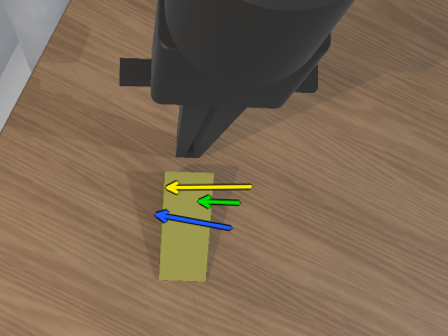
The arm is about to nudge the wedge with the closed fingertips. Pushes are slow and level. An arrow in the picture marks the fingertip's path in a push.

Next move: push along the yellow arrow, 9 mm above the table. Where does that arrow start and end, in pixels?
From (250, 186) to (167, 187)

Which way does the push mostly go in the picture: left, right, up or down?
left

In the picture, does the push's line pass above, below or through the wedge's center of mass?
Above it

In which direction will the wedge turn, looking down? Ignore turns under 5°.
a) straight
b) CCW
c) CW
b
